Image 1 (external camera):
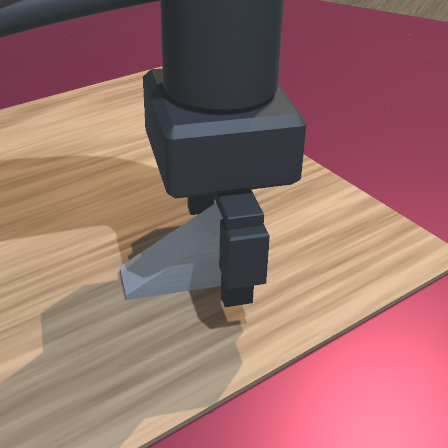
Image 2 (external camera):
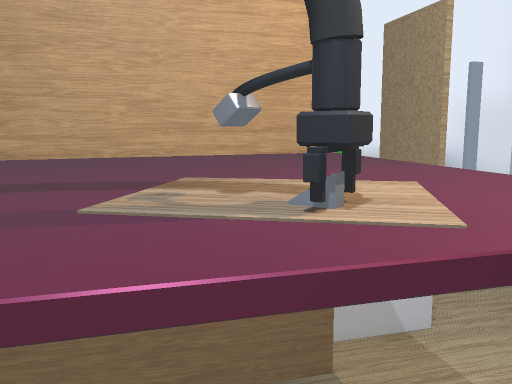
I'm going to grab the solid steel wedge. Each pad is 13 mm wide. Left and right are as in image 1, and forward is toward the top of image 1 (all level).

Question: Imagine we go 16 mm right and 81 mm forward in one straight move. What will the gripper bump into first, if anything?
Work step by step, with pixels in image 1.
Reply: Path of the gripper's tip: (217, 251) to (244, 169)
Height above the table: 11 mm to 11 mm
After 22 mm, a finger hits the solid steel wedge at (230, 267).
Answer: The solid steel wedge
